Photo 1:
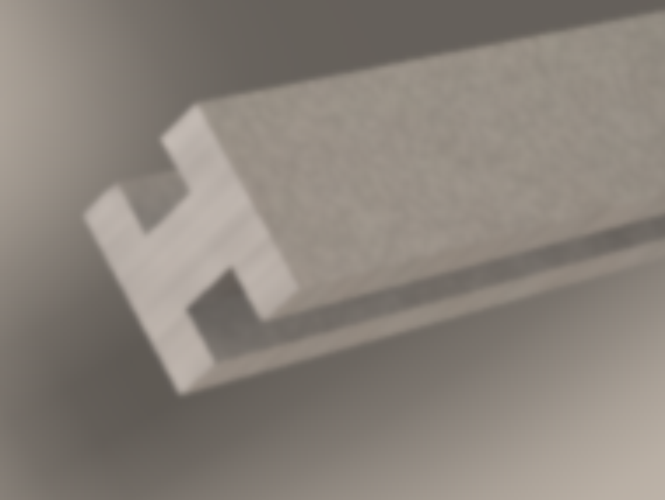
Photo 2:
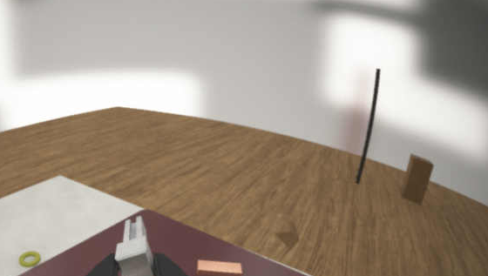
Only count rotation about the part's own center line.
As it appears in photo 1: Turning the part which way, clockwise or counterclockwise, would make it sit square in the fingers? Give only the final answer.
counterclockwise

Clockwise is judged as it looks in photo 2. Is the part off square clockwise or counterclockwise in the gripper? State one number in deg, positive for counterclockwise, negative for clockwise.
18

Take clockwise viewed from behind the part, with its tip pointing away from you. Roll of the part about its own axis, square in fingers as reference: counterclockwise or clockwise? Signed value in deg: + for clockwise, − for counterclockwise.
-18

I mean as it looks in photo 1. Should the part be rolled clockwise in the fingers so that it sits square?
no

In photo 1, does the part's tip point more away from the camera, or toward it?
toward

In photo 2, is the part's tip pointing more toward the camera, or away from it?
away
